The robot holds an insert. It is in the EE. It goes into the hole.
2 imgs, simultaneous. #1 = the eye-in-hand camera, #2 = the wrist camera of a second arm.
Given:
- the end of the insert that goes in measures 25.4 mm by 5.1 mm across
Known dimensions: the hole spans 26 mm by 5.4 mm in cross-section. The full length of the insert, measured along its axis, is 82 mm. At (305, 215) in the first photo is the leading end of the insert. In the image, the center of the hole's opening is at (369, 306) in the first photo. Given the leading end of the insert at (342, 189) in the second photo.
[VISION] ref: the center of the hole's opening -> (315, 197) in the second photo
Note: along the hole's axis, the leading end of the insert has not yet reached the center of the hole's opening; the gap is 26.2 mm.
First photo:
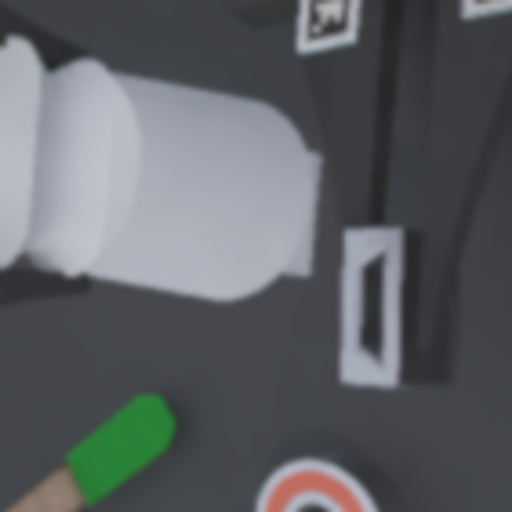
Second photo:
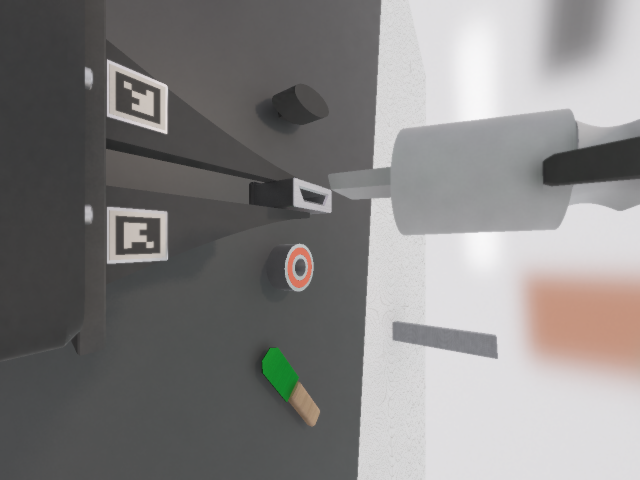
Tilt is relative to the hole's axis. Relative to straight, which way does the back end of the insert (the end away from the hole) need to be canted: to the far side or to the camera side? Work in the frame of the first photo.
Camera side

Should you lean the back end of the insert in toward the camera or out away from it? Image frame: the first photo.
toward
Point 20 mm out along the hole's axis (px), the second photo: (348, 193)

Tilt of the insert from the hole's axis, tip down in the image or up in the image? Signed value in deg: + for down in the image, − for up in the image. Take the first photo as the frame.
0

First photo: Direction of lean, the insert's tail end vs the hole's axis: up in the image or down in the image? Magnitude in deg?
0°

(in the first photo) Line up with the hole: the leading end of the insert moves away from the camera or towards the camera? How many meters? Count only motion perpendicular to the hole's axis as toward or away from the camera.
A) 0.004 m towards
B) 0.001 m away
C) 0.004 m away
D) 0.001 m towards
A

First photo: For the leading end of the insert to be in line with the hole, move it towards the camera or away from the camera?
Towards
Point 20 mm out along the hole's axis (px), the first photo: (325, 303)

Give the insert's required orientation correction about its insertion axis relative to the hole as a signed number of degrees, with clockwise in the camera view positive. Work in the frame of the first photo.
-4°

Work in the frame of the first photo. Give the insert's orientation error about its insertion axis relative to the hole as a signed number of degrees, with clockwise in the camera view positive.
4°
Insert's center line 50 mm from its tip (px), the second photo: (482, 178)
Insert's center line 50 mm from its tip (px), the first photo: (143, 184)
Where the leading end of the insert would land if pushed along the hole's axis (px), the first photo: (364, 226)
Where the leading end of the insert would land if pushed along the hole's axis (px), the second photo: (293, 195)
